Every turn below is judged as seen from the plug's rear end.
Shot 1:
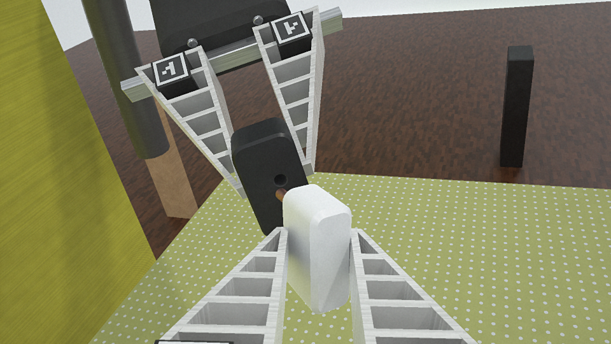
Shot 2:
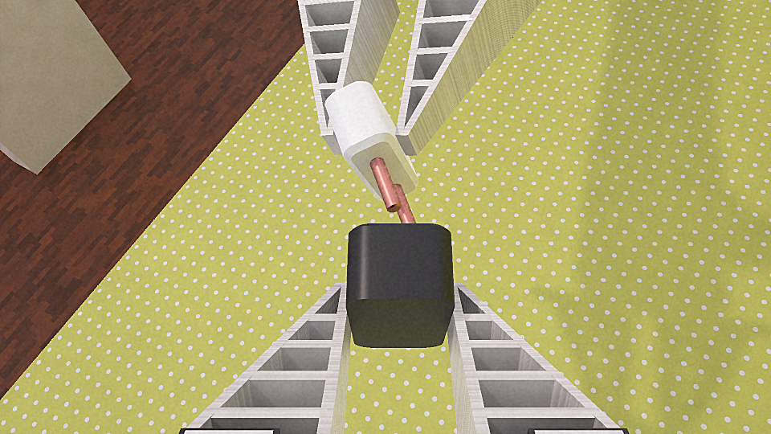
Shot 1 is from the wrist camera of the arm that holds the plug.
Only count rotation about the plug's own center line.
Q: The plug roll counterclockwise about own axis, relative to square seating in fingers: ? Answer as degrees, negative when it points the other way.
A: 2
